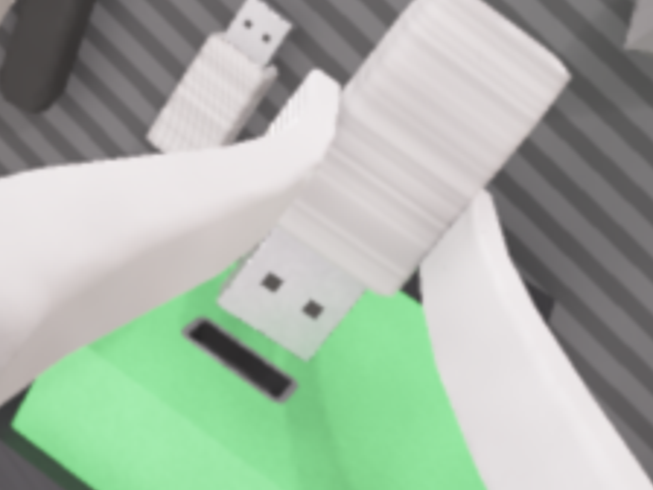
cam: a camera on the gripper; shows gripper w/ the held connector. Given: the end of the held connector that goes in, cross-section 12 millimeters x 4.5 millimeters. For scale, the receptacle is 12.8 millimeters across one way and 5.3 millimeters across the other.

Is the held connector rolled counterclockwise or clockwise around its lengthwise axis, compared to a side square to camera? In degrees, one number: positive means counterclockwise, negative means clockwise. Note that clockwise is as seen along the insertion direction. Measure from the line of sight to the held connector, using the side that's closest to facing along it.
14
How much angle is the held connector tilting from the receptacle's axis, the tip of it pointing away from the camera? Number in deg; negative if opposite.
-2
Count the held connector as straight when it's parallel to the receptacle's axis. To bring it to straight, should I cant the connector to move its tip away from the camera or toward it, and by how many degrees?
Tip away from the camera, 2°
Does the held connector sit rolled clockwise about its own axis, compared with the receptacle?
No
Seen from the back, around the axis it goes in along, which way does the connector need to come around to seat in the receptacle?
Clockwise
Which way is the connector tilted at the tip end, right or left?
Left
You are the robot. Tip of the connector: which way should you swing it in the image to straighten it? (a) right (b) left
a
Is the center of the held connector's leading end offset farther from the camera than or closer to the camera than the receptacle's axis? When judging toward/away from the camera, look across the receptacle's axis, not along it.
Closer
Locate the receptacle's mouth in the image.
[239, 358]
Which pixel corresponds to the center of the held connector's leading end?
[262, 324]
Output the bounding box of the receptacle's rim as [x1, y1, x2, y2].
[185, 319, 293, 400]
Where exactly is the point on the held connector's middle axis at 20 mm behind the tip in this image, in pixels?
[373, 186]
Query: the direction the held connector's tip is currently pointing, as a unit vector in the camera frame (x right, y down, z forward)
[-0.60, 0.77, 0.22]
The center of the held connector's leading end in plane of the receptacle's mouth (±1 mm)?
No
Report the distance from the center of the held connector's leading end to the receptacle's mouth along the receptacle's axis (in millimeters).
7.8
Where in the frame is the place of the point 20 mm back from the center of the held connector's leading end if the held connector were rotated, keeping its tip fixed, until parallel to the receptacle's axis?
[352, 174]
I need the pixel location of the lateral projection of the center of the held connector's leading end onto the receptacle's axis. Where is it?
[271, 305]
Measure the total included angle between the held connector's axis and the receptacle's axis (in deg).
8
